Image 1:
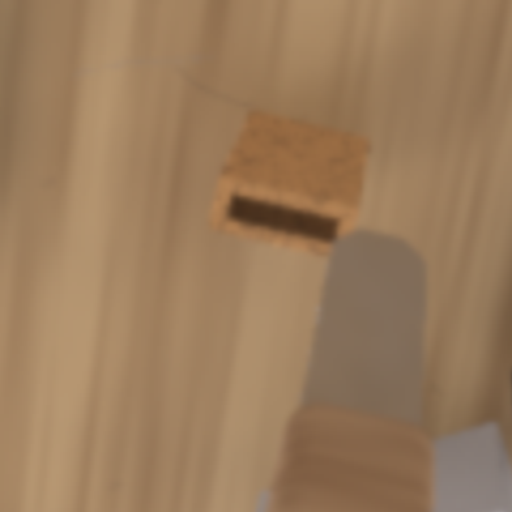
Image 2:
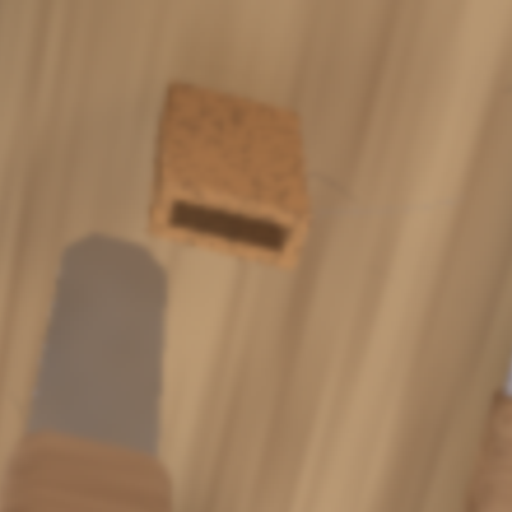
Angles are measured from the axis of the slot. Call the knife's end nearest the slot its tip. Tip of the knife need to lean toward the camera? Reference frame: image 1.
No
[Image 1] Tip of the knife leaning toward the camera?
Yes
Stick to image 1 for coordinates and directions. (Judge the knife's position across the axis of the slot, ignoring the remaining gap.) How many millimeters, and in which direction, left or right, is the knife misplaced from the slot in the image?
14.5 mm, right
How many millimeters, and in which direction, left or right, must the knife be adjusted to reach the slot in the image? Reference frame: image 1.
14.5 mm, left
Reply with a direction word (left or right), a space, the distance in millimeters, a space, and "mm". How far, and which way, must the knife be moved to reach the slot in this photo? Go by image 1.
left 14.5 mm
